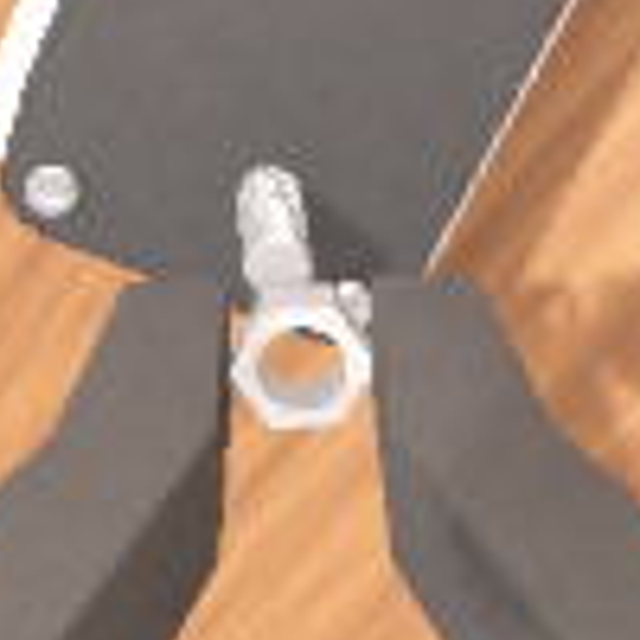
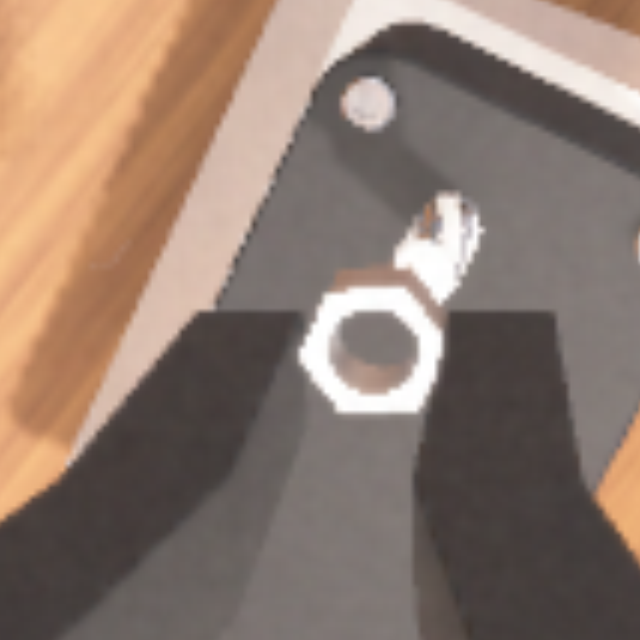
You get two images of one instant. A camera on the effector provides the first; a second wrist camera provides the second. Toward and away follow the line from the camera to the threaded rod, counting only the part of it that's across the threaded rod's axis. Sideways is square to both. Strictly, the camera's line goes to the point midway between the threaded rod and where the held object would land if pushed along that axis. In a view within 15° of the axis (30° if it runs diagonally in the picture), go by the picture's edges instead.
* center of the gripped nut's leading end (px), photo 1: (301, 342)
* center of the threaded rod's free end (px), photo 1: (278, 270)
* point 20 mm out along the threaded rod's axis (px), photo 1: (292, 383)
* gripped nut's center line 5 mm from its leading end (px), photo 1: (302, 368)
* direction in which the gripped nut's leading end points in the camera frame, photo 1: [-0.02, -0.31, 0.95]
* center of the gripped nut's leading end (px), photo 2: (381, 324)
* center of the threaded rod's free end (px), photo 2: (423, 274)
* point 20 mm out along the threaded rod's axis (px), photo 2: (381, 352)
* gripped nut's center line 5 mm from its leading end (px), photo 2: (373, 351)
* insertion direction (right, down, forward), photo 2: [0.06, -0.14, 0.99]
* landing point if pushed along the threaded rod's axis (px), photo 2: (410, 274)
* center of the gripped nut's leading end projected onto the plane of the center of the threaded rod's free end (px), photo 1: (291, 269)
